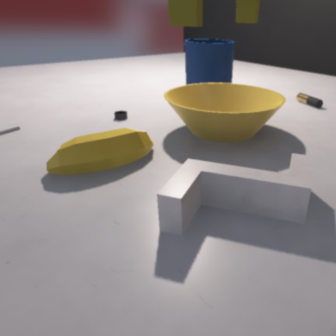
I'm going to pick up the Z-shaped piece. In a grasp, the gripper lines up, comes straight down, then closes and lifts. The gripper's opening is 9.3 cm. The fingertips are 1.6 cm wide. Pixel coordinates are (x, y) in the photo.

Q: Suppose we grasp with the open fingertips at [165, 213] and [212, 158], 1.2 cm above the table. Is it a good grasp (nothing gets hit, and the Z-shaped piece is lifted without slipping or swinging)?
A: No
